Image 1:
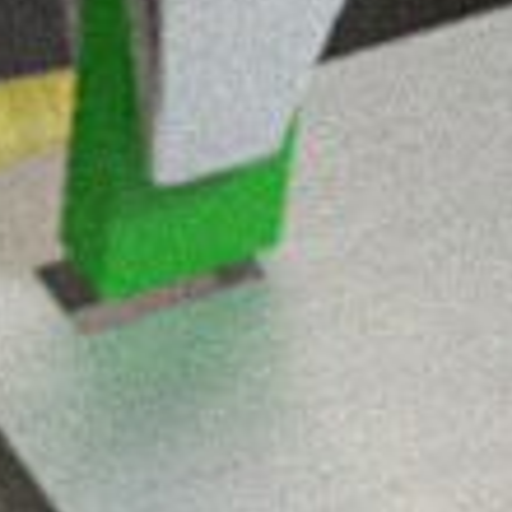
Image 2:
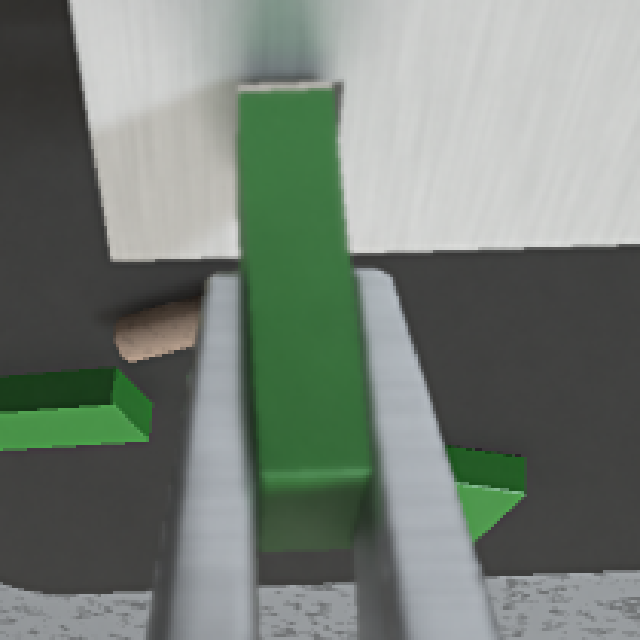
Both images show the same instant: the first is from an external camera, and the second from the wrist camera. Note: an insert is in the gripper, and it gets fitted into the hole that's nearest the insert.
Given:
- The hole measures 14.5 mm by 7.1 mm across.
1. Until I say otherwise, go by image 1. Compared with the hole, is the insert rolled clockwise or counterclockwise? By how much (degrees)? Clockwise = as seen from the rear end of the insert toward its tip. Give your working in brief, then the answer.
Across its tip, its midline runs from (79, 274) to (256, 219)
Matched to the hole, that would run from (79, 275) to (256, 218)
So it's rolled about 1° clockwise
Final answer: Clockwise, 1 degree
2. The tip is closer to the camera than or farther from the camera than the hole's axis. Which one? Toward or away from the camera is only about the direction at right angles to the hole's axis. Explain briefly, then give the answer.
Image 1: tip at (168, 246), hole at (149, 272)
Image 2: tip at (281, 145), hole at (288, 143)
Let g be the gap along the axis, d the offset away from image 1's camera, and s the offset to the right in image 1
s ≈ 1.1 mm
In image 1 it looks 1.9 mm out along the axis: 0.73 g + 0.68 d = 1.9
In image 2 it looks 0.1 mm out along the axis: 0.83 g - 0.33 d - 0.44 s = 0.1
Solving: g = 1.3 mm, d = 1.4 mm
Final answer: Farther
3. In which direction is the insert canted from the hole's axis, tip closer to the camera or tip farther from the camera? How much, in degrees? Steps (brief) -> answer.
If it were straight, the insert would be seen about 47° from end-on
It's seen about 47° from end-on
Its rear end leans 47 - 47 = 0°
Final answer: 0 degrees
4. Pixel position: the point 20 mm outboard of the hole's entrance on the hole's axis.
(174, 48)
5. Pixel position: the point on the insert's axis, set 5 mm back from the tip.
(175, 193)
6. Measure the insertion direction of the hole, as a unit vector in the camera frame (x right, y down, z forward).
[-0.06, 0.70, 0.71]
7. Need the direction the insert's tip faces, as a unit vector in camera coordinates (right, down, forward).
[-0.07, 0.69, 0.72]
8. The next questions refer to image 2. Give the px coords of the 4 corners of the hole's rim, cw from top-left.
(238, 85), (344, 81), (332, 195), (238, 199)
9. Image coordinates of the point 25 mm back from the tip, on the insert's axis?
(307, 483)
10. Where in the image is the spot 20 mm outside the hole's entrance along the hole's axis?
(304, 401)
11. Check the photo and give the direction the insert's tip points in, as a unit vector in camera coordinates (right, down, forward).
[-0.02, -0.88, 0.48]
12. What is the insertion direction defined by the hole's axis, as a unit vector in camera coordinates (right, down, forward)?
[-0.01, -0.88, 0.48]
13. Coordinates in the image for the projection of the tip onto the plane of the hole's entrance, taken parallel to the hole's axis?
(280, 130)
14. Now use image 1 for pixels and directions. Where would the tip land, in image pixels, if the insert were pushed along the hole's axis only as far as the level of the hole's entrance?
(167, 259)
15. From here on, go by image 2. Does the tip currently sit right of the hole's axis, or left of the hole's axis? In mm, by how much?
Left, 0.5 mm
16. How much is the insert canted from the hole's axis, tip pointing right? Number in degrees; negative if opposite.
-1
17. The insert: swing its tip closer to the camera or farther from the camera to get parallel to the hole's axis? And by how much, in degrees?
0 degrees
